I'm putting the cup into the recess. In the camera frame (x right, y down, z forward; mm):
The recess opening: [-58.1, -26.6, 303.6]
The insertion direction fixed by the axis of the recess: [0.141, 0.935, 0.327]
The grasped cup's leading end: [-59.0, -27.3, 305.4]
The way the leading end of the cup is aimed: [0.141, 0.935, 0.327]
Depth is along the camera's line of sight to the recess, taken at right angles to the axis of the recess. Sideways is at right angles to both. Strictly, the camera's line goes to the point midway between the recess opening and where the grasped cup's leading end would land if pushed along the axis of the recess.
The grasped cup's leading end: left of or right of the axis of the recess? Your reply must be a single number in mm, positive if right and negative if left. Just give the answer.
-0.5

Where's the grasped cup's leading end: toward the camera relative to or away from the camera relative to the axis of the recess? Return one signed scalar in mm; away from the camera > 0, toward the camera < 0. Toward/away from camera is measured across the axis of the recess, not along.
2.0

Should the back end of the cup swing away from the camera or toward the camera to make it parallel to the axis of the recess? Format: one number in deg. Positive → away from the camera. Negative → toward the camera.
0
